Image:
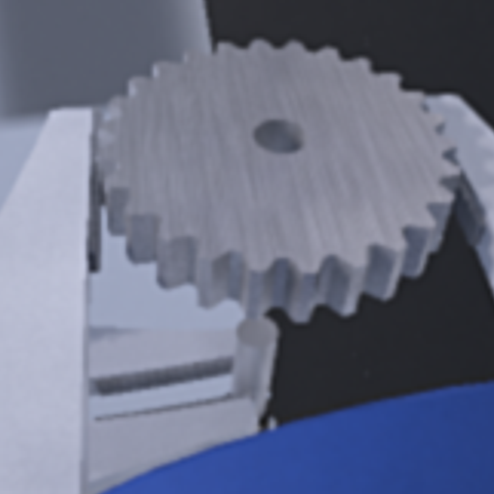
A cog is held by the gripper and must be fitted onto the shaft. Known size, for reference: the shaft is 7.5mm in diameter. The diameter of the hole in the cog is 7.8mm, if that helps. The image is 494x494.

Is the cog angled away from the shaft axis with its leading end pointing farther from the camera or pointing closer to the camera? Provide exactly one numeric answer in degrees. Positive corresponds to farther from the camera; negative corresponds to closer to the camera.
0
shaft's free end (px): (257, 331)
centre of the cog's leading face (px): (275, 184)
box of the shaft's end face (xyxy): [236, 315, 277, 348]
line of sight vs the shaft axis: 37 deg
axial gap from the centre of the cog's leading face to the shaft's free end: 0.036 m
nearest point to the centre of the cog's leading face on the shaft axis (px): (275, 184)
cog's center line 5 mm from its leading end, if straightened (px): (277, 159)
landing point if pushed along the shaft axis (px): (257, 332)
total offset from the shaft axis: 0.000 m
